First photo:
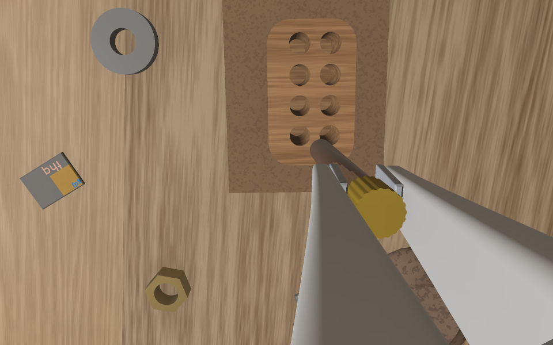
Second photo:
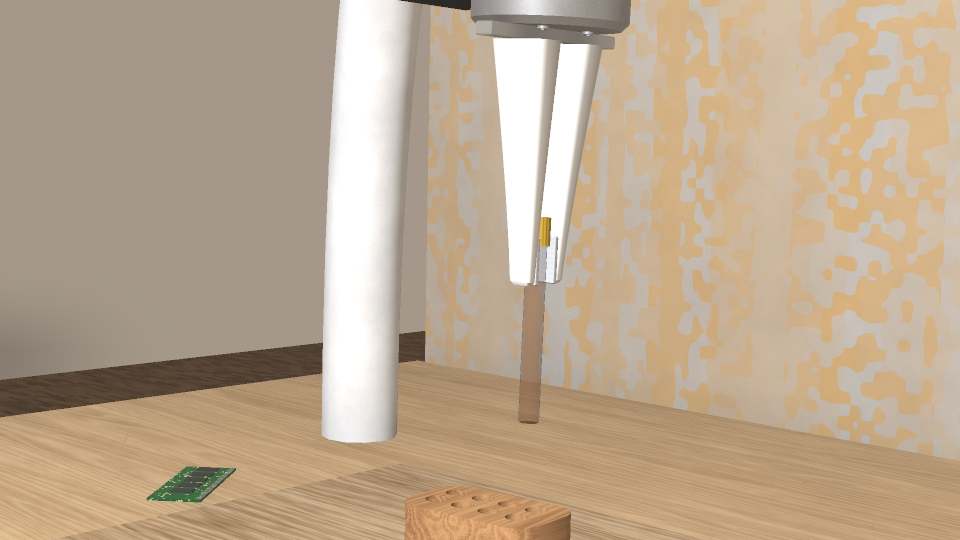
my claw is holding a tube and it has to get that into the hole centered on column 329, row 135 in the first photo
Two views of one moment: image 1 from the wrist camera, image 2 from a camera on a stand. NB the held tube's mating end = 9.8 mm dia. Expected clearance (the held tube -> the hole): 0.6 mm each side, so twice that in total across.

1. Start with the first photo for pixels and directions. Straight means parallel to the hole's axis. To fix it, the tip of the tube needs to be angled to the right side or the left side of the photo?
It needs to be angled to the right side.
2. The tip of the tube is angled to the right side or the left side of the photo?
It is angled to the left side.
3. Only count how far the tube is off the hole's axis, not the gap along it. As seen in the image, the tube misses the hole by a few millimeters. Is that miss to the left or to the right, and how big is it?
To the left, 9 mm
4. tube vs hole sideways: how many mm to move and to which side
9 mm, right
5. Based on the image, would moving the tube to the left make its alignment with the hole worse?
Yes
